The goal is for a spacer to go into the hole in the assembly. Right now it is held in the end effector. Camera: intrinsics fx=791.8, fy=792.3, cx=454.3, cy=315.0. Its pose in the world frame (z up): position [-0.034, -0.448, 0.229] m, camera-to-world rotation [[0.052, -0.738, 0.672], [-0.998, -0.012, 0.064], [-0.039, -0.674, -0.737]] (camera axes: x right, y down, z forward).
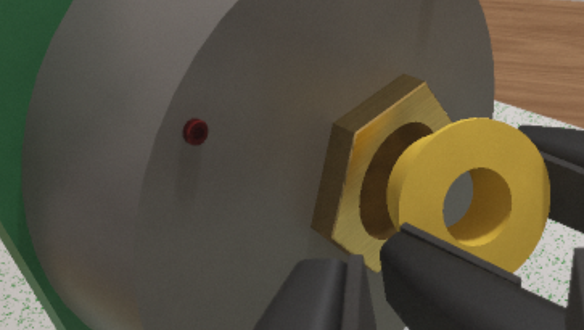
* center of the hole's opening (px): [400, 182]
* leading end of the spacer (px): [441, 192]
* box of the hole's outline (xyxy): [359, 122, 438, 239]
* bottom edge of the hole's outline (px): [376, 239]
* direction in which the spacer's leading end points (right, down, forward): [-0.46, -0.30, 0.84]
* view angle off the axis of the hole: 57.0 deg
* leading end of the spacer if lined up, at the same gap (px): [437, 199]
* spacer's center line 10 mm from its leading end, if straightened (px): [473, 207]
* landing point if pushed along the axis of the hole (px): [404, 176]
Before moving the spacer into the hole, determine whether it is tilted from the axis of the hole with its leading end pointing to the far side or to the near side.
far side
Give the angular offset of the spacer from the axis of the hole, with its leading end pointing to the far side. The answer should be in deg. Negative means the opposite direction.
31.5
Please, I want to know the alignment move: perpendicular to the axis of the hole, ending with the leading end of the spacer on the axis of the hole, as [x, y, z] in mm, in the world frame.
[-1.3, 0.9, -0.9]
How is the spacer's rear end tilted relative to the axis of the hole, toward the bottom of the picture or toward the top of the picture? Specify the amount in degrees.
up, 1.2 deg
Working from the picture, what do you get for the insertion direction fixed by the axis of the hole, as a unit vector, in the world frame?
[0.56, 0.83, 0.00]
